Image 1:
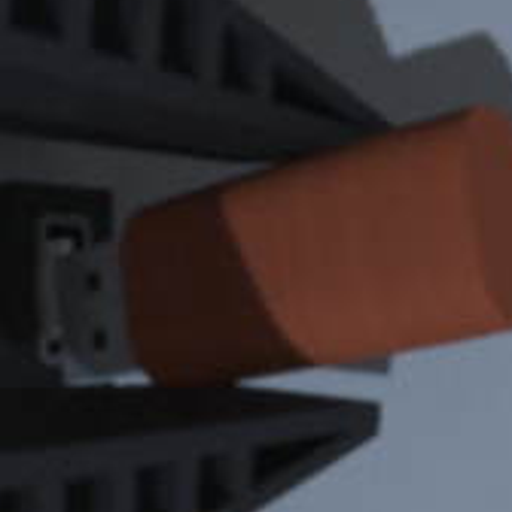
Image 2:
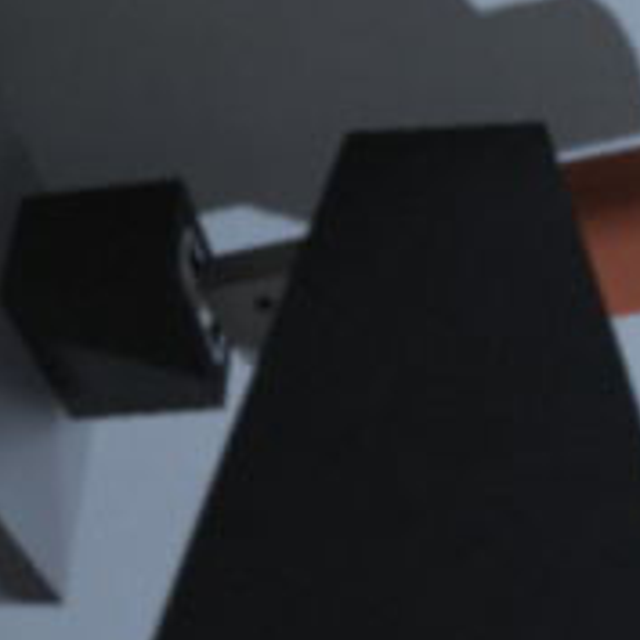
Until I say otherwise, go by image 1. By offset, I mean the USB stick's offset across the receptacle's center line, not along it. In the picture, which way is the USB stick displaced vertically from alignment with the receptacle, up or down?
Down

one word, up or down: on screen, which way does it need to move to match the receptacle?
up

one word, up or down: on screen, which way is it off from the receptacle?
down

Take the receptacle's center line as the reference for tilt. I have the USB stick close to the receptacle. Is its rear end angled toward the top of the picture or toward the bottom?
Top

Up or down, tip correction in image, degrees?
Up 9°

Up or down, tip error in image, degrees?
Down 9°
